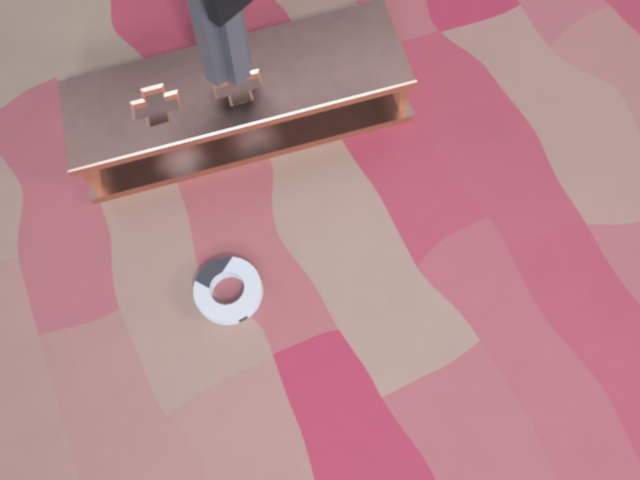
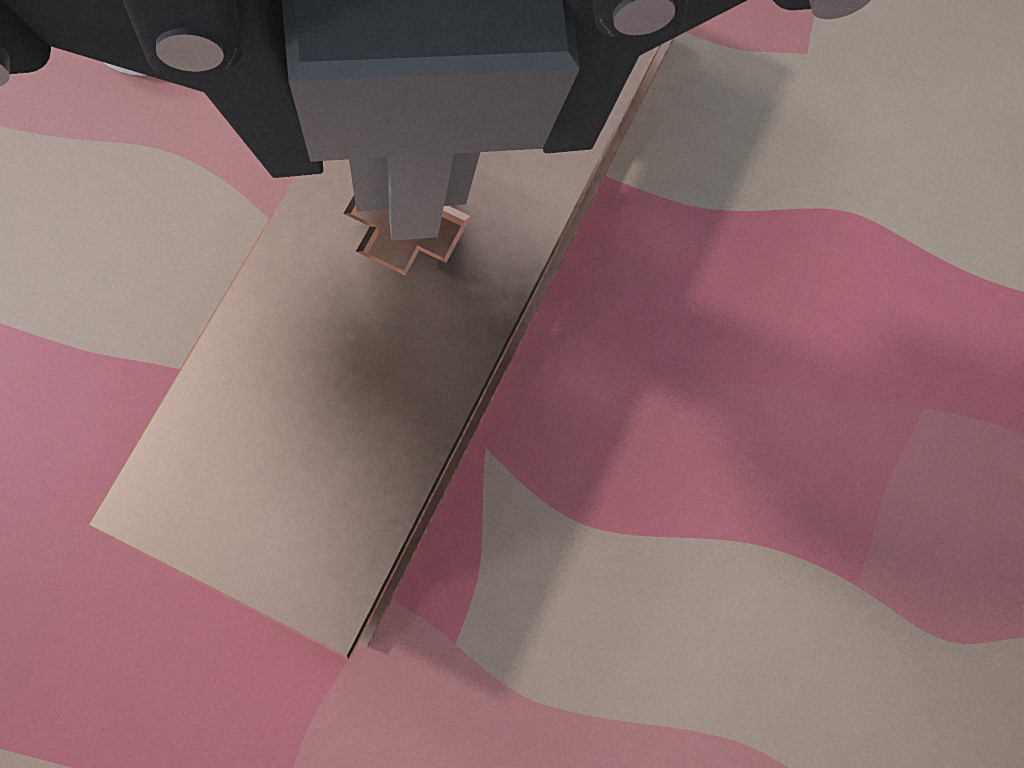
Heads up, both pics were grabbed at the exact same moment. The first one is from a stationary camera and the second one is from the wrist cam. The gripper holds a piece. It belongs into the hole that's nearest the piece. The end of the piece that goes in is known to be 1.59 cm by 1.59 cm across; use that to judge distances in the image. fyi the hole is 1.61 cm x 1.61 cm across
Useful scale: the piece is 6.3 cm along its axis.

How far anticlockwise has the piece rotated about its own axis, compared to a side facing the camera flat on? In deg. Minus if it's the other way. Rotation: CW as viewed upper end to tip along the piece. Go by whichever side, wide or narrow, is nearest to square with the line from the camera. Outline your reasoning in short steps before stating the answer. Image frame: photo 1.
Across its tip, its midline runs from (212,83) to (244,60)
Square to the camera, that would run from (207,75) to (250,68)
So it's rolled about 35° anticlockwise
Answer: 35

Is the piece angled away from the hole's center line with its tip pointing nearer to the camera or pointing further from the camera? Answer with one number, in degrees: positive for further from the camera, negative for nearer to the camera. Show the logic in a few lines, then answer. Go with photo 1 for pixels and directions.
If it were straight, the piece would be seen about 41° from end-on
It's seen about 49° from end-on
Its upper end leans 49 - 41 = 8° further from the camera, so its tip points nearer to the camera
Answer: -8

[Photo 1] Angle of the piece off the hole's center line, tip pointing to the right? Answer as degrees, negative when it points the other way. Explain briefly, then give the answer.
Tip at (229,71)
10 mm back along its center line: (224,49)
If it were straight, that would be at (223,52)
The difference has a component of 2.3 px to the right
At about 2.96 px/mm, that's 2.3 / 2.96 = 0.8 mm
Its upper end leans asin(0.8 / 10) = 5° that way, so its tip points to the left
Answer: -5

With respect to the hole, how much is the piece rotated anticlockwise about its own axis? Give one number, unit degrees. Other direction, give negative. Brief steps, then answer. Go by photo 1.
Across its tip, its midline runs from (212,83) to (244,60)
Matched to the hole, that would run from (207,76) to (250,67)
So it's rolled about 33° anticlockwise
Answer: 33
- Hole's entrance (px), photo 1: (237,84)
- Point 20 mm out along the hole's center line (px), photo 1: (226,46)
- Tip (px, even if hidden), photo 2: (409,186)
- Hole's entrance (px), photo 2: (407,215)
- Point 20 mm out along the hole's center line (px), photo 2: (396,153)
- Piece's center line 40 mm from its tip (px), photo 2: (416,62)
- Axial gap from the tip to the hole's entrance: 7.2 mm
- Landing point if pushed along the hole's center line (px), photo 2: (412,206)
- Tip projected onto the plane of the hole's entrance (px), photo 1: (233,84)

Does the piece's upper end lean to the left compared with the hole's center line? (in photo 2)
No
